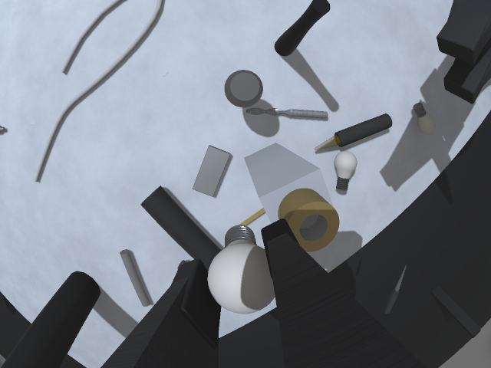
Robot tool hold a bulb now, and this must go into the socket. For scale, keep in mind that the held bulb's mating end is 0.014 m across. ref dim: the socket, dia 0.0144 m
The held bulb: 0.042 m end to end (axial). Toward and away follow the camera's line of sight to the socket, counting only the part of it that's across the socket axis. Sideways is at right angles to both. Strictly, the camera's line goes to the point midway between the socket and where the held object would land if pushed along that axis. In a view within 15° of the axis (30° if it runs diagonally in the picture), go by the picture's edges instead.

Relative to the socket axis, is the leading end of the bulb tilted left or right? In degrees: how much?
0 degrees
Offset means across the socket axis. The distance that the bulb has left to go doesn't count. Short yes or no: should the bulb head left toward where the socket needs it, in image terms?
No
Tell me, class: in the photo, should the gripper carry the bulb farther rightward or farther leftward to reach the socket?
It should carry it farther rightward.
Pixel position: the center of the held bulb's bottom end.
(239, 237)
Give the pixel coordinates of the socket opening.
(313, 227)
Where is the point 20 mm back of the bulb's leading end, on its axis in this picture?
(242, 262)
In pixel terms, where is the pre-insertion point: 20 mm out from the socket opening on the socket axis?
(329, 249)
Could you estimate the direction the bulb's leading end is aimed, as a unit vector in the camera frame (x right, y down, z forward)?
[-0.07, -0.28, 0.96]
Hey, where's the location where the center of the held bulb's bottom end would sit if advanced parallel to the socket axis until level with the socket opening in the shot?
(239, 236)
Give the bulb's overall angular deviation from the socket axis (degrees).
0
